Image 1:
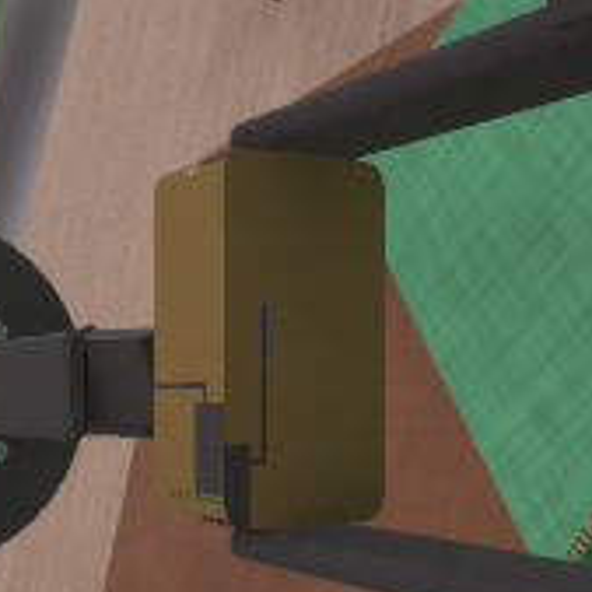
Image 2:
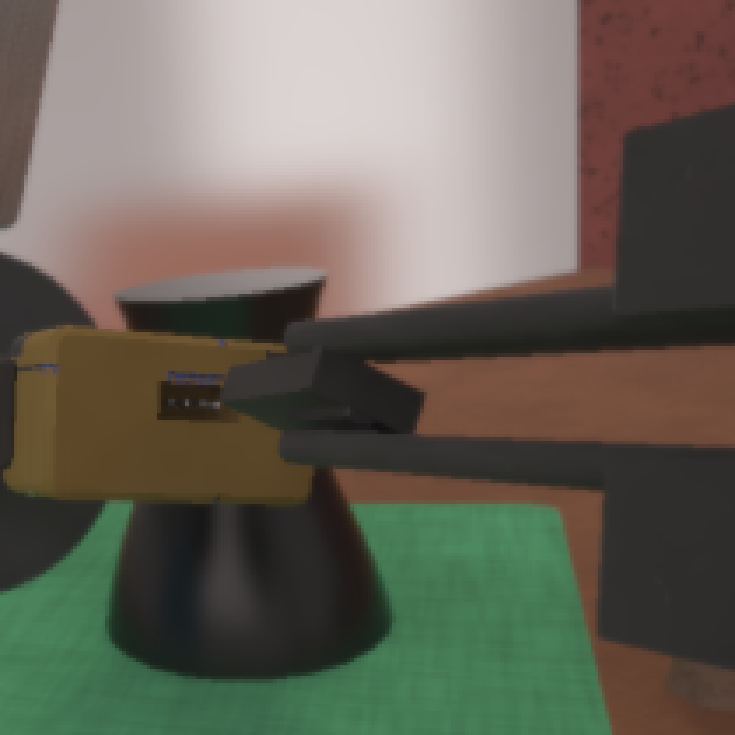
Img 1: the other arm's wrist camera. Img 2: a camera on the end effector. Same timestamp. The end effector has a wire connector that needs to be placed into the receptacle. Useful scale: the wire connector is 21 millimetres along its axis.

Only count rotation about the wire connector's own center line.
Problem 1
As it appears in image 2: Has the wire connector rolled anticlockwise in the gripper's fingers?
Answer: No

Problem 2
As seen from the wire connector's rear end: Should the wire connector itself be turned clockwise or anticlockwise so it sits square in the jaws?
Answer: Anticlockwise

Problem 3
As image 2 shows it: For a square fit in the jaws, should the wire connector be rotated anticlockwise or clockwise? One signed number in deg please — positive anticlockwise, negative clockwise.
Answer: 20

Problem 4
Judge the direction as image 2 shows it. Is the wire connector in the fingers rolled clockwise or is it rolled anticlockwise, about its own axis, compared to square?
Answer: Clockwise

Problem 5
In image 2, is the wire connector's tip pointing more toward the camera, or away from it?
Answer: Away
